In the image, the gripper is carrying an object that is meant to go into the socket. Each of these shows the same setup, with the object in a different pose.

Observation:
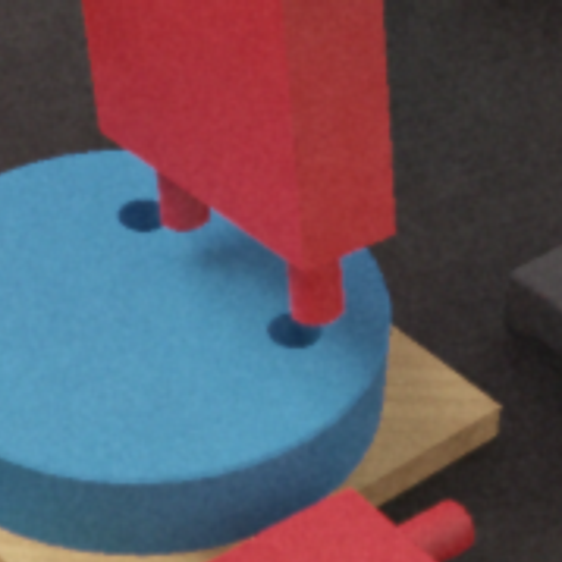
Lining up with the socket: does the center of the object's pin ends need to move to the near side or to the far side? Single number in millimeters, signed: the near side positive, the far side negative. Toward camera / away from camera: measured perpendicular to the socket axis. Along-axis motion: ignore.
-10.6
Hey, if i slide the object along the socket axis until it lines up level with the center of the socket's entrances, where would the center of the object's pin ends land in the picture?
x=248, y=316

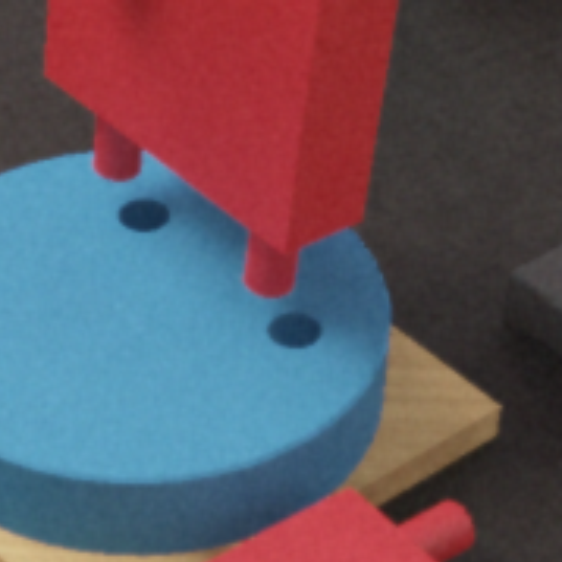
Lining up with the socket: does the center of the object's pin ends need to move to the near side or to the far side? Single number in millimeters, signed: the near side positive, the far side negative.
+3.8
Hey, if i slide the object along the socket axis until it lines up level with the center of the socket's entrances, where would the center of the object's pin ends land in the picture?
x=190, y=256
